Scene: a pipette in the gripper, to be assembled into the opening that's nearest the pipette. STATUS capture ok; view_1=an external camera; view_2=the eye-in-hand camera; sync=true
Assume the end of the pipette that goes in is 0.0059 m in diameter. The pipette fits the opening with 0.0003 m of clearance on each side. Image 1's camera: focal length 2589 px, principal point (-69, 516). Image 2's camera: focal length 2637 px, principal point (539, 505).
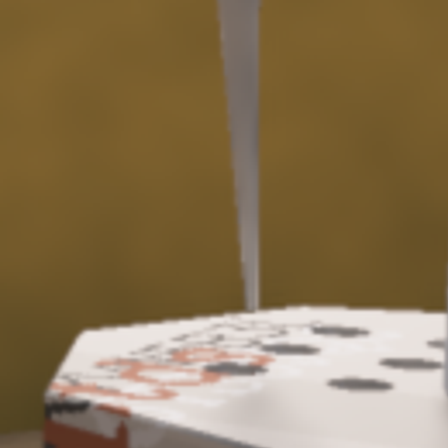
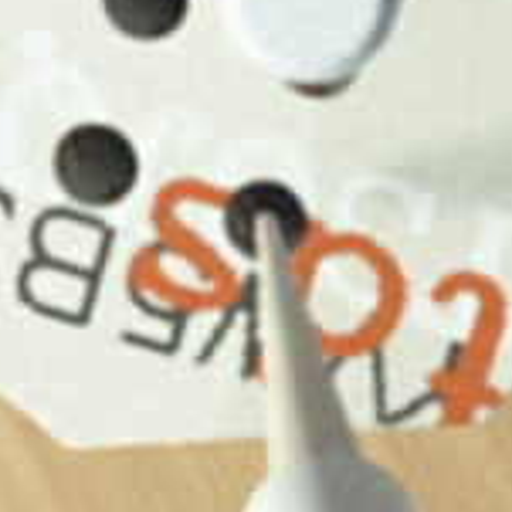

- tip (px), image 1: (252, 308)
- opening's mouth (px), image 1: (234, 368)
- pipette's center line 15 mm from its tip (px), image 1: (245, 155)
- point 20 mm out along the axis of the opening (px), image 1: (245, 161)
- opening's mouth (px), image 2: (265, 221)
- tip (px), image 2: (265, 220)
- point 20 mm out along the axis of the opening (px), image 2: (235, 289)
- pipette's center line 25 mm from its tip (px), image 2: (290, 339)
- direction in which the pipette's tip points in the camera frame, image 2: [-0.16, -0.40, 0.90]
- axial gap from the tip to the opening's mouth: 6.1 mm
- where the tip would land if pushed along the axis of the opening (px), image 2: (274, 201)
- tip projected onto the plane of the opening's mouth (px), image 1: (249, 371)
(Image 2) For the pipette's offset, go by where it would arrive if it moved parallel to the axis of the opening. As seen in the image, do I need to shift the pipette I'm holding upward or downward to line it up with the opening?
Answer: downward
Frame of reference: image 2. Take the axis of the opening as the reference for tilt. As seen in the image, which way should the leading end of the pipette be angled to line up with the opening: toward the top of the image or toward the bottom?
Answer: bottom
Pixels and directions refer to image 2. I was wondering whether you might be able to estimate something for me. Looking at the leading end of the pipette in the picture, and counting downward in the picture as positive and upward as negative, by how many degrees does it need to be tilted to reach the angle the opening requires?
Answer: +4°
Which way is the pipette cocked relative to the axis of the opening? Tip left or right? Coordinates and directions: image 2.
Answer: left
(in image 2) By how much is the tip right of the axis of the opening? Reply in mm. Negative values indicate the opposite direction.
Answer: +0.7
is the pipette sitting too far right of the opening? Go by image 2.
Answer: yes
